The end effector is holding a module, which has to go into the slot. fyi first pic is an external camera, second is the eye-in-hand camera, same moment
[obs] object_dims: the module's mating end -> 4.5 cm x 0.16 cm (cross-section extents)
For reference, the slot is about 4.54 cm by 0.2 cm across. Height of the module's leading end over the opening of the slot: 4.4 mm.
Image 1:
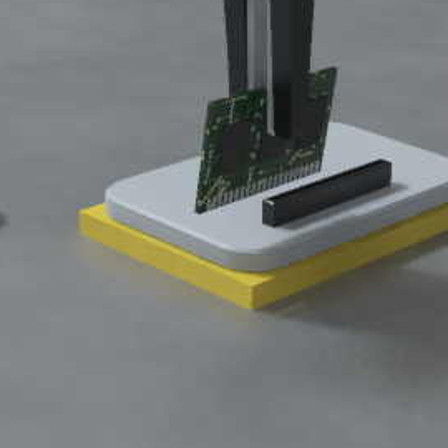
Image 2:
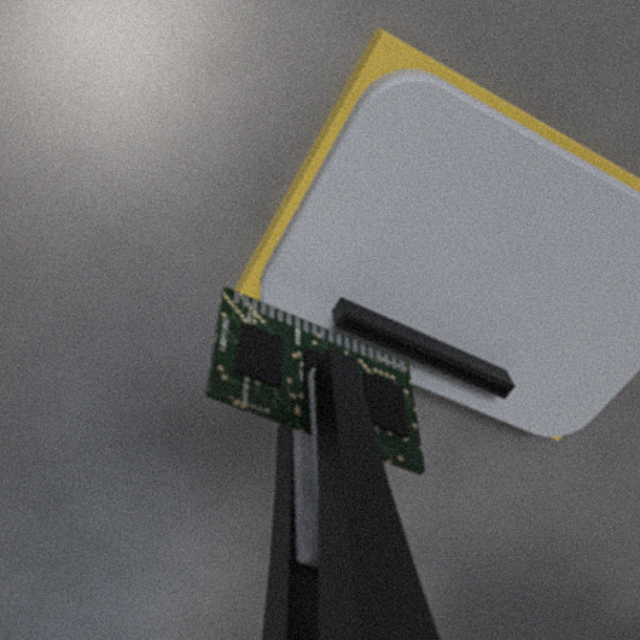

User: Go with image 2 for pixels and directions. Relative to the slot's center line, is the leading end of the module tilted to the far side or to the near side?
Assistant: near side

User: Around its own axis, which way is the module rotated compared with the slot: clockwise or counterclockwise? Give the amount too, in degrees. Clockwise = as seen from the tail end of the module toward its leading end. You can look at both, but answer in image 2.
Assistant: counterclockwise, 1 degree

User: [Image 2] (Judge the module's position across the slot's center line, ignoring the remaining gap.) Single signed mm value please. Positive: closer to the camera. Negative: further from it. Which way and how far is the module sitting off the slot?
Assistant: 19.0

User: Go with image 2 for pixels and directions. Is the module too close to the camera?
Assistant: Yes.

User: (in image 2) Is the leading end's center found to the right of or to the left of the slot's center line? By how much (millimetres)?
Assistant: left, 21.6 mm

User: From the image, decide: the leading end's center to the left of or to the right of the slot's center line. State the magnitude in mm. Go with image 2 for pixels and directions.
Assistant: left, 21.6 mm

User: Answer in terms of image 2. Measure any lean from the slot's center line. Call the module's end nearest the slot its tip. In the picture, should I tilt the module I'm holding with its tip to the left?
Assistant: Yes

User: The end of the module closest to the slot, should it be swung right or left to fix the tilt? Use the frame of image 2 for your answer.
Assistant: It should be swung left.
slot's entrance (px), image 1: (329, 179)
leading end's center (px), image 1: (259, 191)
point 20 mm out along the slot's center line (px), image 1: (332, 109)
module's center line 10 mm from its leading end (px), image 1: (264, 157)
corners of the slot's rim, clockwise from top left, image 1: (268, 199), (381, 159), (386, 161), (274, 201)
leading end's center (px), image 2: (318, 327)
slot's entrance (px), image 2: (428, 358)
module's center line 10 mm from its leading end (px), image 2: (319, 359)
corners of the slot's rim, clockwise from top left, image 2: (346, 318), (509, 389), (504, 395), (341, 325)
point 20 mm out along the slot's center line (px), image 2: (450, 413)
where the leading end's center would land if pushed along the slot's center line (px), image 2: (316, 317)
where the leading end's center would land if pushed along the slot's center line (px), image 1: (259, 207)
